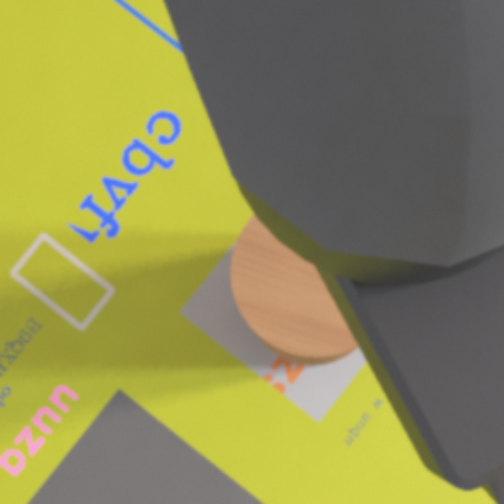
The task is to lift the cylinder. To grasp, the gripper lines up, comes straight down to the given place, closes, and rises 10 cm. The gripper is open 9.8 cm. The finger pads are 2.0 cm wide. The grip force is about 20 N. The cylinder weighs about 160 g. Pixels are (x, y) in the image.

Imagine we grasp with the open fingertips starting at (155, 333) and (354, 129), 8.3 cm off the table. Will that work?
No.
